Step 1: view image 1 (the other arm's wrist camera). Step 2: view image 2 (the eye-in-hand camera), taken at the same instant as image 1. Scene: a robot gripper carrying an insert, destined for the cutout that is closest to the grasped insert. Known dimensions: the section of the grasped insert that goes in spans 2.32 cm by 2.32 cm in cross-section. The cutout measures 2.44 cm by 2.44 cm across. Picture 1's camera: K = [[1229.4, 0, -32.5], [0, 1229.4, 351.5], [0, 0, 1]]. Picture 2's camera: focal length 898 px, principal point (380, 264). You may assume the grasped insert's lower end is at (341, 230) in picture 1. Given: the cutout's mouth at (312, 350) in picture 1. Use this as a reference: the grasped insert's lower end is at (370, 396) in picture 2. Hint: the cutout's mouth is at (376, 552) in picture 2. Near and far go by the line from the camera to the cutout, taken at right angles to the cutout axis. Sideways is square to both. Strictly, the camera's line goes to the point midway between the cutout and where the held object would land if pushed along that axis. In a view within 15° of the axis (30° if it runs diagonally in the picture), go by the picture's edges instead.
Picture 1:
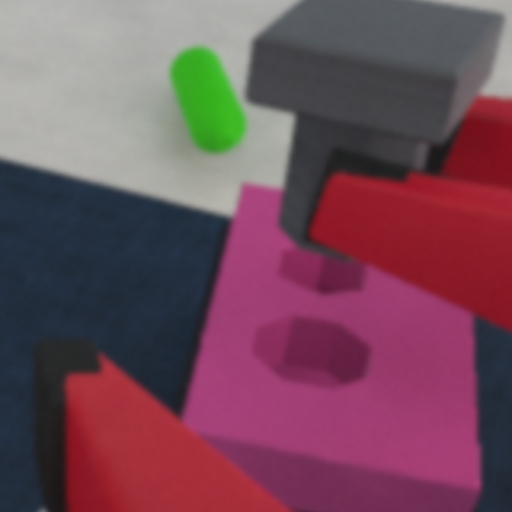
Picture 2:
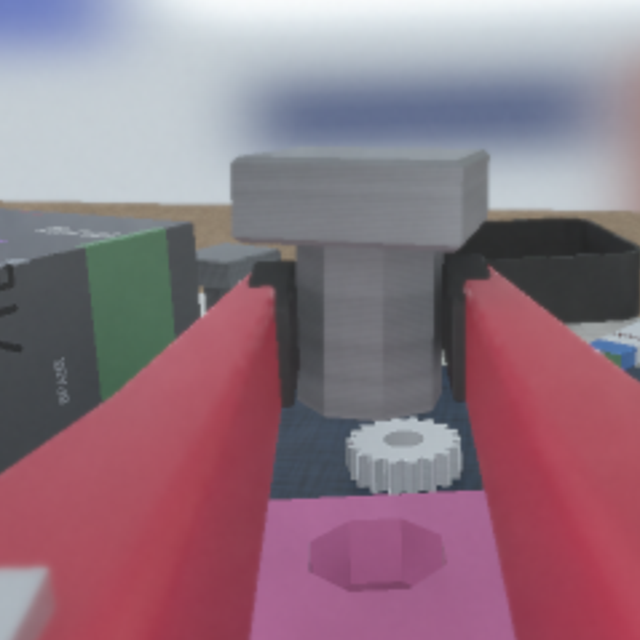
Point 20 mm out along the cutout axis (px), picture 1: (331, 271)
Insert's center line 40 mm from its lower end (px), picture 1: (380, 33)
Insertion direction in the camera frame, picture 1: [-0.02, 0.80, 0.60]
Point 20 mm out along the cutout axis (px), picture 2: (372, 449)
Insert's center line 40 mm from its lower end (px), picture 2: (371, 165)
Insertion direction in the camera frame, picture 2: [0.03, 0.98, 0.21]
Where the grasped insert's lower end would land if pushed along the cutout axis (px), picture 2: (376, 552)
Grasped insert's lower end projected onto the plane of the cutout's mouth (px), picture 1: (312, 351)
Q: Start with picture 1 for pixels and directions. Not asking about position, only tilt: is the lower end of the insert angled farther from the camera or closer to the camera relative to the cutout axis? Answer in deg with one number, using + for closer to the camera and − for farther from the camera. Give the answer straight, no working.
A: 2
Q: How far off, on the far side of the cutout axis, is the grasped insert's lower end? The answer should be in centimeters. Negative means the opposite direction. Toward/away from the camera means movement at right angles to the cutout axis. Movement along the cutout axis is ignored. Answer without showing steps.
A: -0.01
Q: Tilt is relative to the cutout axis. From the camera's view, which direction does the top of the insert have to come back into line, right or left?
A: Right
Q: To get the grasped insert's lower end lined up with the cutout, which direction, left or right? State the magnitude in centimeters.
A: Left, 0.02 cm
